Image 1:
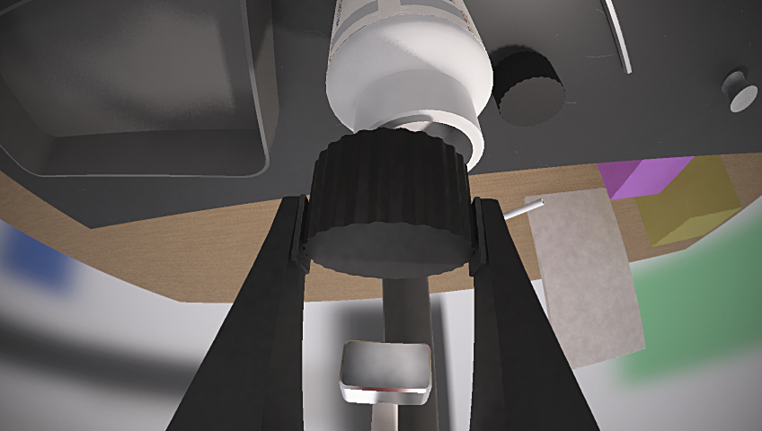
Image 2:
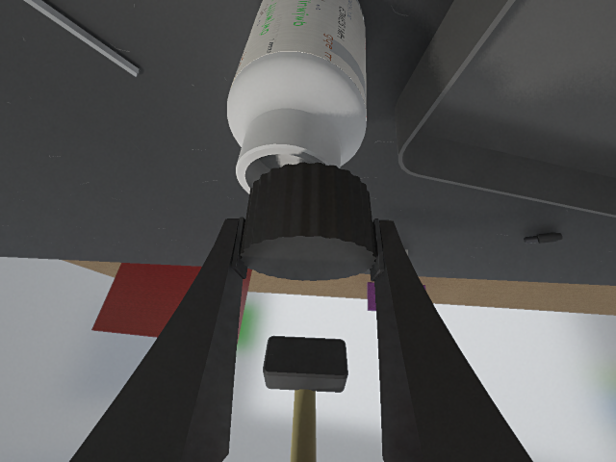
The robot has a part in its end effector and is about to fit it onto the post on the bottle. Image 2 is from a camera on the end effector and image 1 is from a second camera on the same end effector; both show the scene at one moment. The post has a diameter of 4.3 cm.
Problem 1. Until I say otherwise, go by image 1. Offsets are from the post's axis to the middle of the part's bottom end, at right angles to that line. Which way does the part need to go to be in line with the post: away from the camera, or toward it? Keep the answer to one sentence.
It needs to go away from the camera.
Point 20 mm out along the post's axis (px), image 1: [426, 212]
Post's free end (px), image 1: [419, 157]
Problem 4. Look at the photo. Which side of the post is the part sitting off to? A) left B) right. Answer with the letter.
A
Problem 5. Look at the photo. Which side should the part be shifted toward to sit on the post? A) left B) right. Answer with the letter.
B
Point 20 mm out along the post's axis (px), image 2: [280, 227]
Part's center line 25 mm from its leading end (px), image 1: [389, 254]
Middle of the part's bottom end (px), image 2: [309, 202]
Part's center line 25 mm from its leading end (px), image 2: [308, 261]
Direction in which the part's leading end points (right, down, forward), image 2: [0.02, -0.90, 0.44]
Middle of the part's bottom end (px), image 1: [390, 177]
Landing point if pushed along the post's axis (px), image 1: [389, 157]
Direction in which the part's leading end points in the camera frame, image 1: [0.02, -0.90, 0.44]
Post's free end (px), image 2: [287, 184]
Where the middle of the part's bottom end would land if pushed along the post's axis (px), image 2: [311, 187]
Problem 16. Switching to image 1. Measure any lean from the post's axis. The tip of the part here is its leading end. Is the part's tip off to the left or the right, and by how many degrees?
The right, 4°
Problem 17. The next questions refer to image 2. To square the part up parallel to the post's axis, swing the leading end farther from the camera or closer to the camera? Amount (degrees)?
Closer, 1°
